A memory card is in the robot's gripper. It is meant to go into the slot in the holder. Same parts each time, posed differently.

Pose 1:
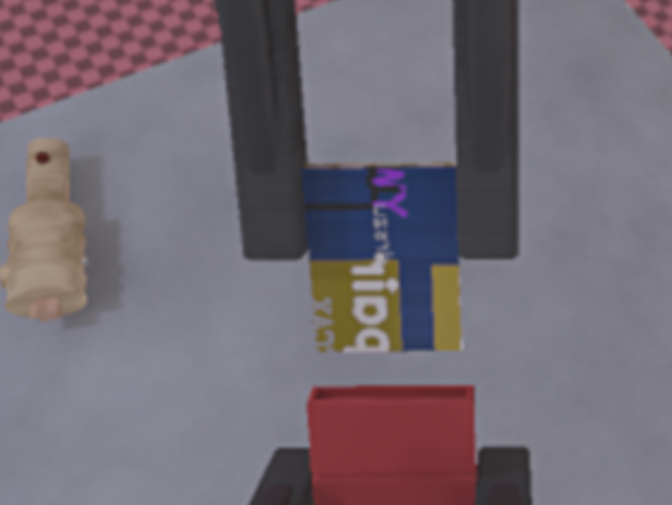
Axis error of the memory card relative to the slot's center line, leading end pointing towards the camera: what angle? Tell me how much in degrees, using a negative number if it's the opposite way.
0
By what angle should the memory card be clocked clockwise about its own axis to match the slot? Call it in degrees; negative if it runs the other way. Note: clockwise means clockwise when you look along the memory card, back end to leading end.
0
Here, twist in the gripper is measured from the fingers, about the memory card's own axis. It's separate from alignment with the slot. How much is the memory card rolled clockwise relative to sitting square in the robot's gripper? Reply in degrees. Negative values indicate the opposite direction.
0
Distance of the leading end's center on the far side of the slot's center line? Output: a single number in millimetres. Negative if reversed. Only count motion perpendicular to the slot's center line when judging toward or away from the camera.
0.0
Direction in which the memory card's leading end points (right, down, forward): [0.00, 0.94, 0.35]

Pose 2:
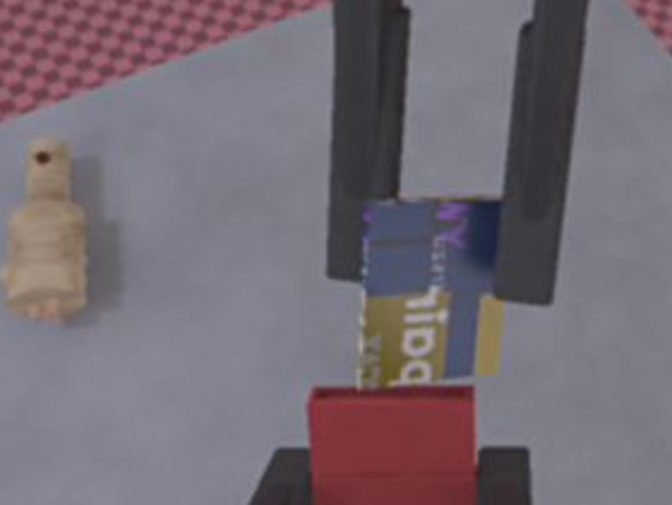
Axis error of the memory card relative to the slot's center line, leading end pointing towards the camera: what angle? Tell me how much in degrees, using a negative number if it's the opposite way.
-1
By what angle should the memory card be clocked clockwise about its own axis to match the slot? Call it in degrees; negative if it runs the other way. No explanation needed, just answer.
22
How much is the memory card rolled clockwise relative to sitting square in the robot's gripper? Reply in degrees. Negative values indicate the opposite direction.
-28
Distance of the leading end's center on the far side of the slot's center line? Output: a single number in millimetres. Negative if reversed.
-1.3
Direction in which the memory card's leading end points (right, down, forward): [-0.10, 0.93, 0.35]

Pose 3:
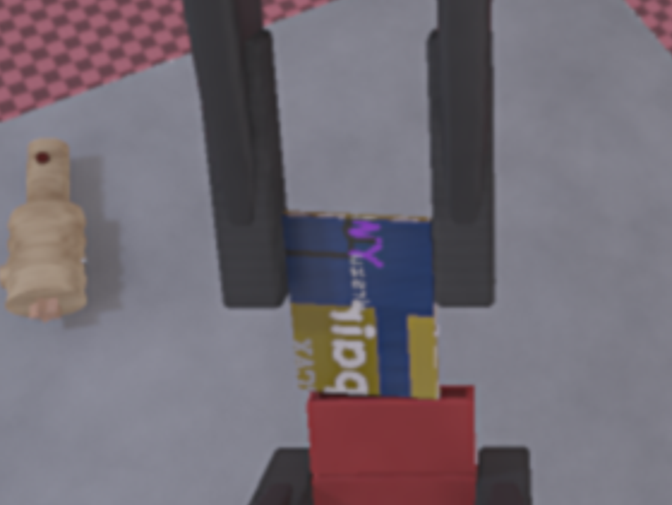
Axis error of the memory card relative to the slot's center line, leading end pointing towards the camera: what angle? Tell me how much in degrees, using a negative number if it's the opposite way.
-2
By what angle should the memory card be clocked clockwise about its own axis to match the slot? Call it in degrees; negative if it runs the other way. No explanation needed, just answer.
-8
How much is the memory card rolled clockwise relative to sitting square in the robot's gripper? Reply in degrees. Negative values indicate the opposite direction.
8
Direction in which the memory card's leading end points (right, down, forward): [0.00, 0.92, 0.38]

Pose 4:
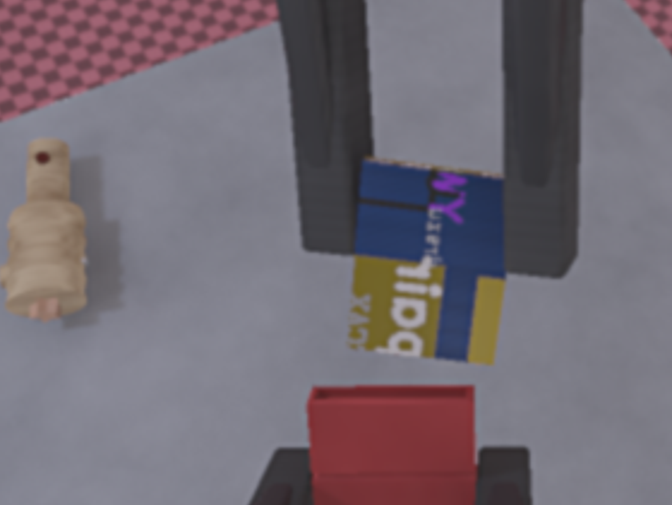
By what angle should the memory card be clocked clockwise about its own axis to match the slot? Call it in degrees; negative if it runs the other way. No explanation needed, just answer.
0
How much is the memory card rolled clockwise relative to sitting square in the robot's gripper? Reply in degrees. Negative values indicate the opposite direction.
-16
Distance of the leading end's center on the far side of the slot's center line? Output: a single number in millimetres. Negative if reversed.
-3.8
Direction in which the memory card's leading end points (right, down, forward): [-0.13, 0.93, 0.34]

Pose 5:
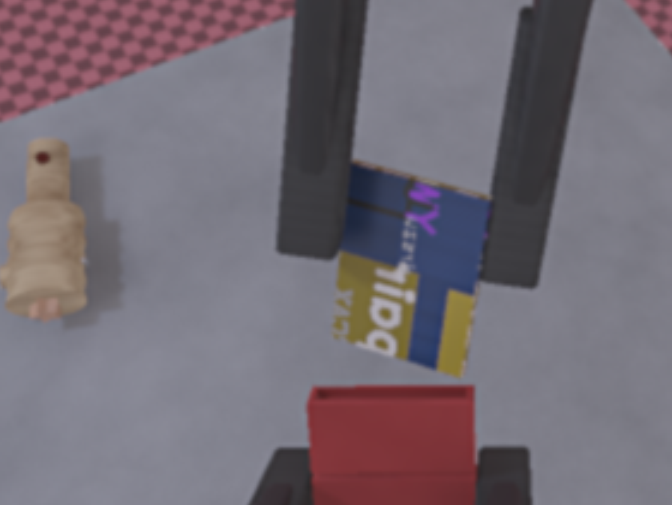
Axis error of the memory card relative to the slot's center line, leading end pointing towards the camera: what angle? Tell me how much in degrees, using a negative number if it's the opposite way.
-4
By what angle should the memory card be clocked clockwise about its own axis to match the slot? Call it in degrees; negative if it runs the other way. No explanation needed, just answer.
-19
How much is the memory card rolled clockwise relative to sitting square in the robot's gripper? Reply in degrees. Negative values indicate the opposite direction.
19
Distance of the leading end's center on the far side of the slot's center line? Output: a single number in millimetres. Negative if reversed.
1.6
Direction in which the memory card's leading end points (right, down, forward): [-0.16, 0.91, 0.38]

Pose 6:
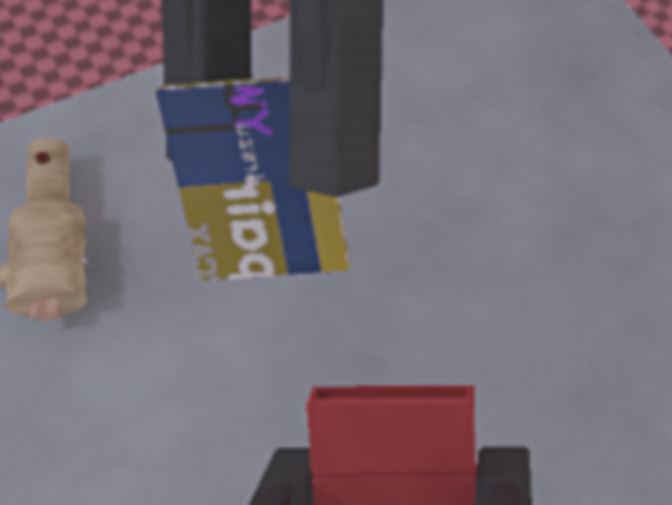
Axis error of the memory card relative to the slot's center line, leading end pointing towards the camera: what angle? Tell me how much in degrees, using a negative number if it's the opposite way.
-4
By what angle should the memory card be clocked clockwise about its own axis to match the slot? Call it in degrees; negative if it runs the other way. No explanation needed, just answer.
-1
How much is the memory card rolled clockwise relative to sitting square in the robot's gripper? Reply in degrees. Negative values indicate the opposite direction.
-29
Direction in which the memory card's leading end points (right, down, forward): [0.08, 0.90, 0.43]

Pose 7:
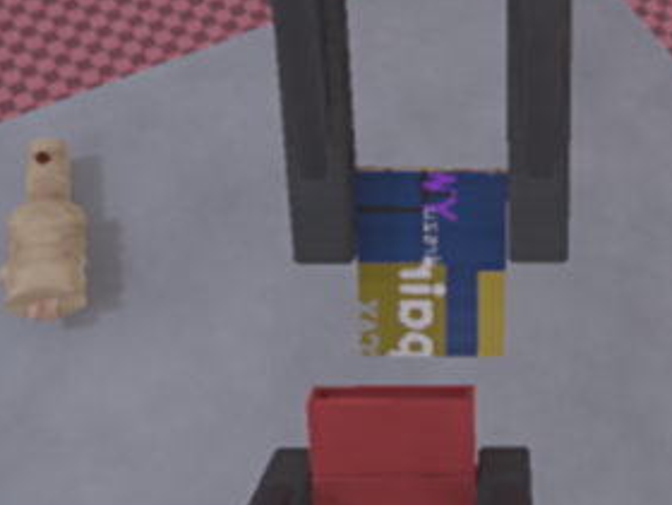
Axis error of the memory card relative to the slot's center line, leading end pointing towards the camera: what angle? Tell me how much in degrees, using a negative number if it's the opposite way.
2
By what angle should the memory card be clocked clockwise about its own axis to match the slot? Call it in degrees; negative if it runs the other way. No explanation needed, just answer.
0
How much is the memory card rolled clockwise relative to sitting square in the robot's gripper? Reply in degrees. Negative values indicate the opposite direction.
0
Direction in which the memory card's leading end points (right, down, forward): [-0.02, 0.95, 0.31]

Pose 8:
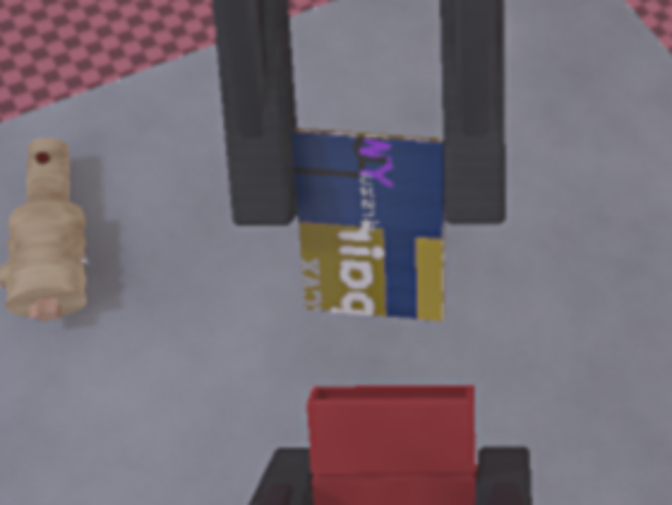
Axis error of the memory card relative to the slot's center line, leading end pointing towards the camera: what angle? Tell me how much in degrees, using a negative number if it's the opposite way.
-5
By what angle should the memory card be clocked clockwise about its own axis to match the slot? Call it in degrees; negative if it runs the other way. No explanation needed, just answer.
-8
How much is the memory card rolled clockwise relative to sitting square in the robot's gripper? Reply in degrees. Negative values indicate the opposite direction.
8
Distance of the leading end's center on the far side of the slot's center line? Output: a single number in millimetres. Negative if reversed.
5.3
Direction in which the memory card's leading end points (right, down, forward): [-0.02, 0.91, 0.42]
